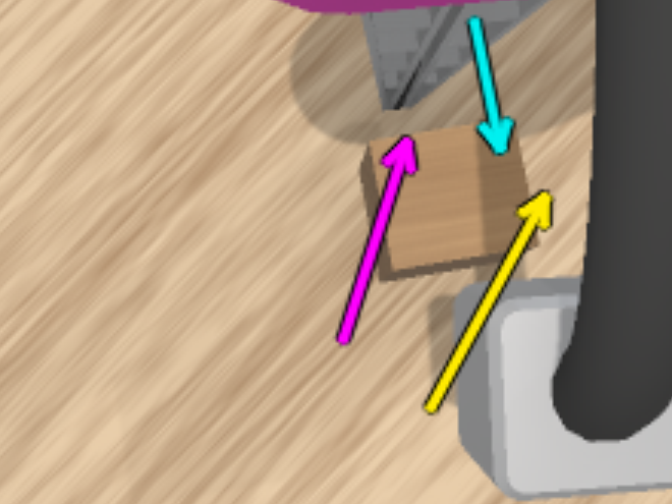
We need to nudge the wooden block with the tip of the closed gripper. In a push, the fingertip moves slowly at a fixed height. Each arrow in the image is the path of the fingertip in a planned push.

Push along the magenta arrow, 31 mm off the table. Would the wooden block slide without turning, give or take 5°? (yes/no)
no
